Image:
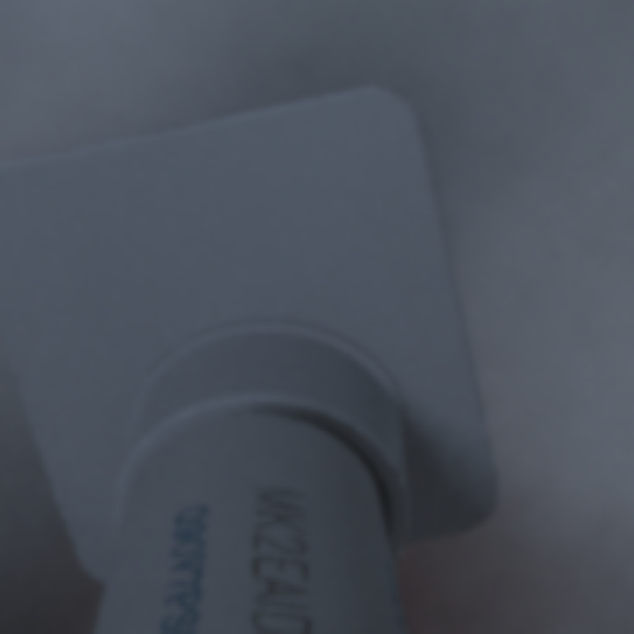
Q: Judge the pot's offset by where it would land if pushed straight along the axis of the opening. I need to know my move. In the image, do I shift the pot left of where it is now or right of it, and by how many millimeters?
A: Right of it, 1.5 mm
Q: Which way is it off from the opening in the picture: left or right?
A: Left
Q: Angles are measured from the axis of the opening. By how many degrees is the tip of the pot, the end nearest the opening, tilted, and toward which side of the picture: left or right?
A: 3° to the left
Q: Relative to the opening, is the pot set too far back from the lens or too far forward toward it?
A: Too far forward toward the lens, 8.9 mm.
